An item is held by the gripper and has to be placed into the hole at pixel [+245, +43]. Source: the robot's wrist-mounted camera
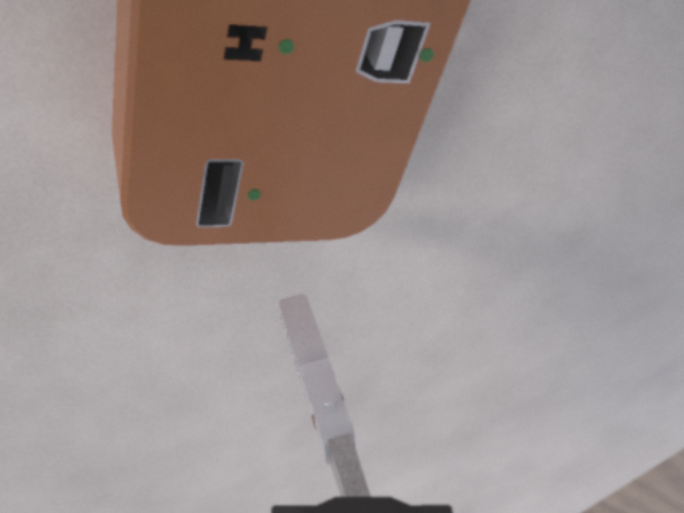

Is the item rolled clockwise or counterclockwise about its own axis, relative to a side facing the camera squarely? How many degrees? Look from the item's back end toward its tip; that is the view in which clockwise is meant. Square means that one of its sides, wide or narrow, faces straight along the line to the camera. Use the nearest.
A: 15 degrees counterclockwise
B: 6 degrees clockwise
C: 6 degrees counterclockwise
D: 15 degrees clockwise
B
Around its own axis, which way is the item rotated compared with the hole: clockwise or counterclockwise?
counterclockwise
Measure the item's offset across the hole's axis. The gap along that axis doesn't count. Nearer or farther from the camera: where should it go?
nearer
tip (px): [292, 303]
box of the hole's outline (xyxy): [223, 23, 267, 61]
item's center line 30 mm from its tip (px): [349, 476]
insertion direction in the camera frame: [-0.27, -0.68, 0.68]
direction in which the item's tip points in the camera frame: [-0.27, -0.68, 0.68]
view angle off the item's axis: 53 degrees
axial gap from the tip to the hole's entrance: 7.1 mm
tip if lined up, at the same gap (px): [257, 74]
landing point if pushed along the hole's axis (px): [281, 271]
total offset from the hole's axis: 43.9 mm
